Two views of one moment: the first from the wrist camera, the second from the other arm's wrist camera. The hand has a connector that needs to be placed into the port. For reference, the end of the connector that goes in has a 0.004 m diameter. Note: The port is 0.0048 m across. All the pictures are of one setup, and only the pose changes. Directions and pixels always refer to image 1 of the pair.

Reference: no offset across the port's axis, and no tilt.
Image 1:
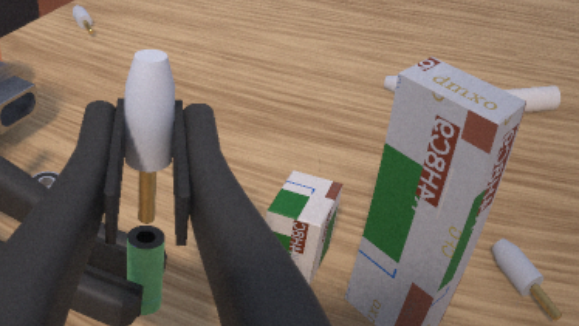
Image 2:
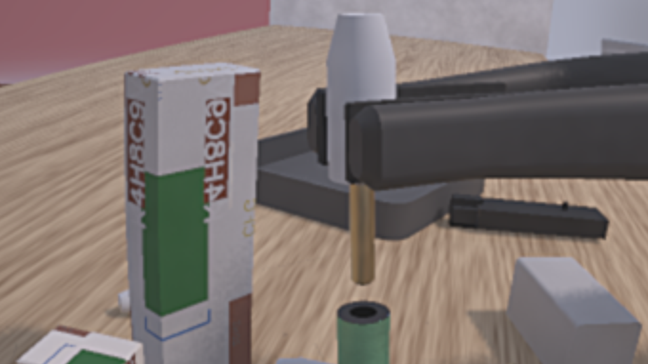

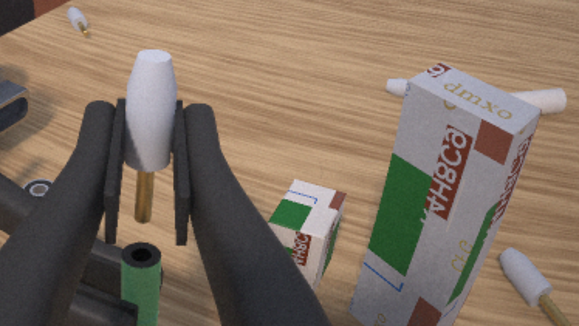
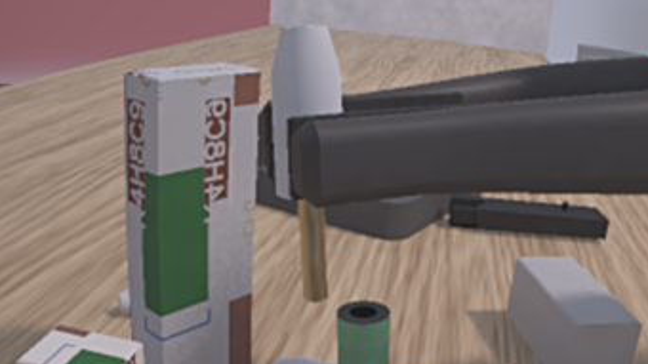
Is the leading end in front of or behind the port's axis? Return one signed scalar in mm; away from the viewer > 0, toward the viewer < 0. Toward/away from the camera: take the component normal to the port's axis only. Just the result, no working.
8.3
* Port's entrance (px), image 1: (141, 255)
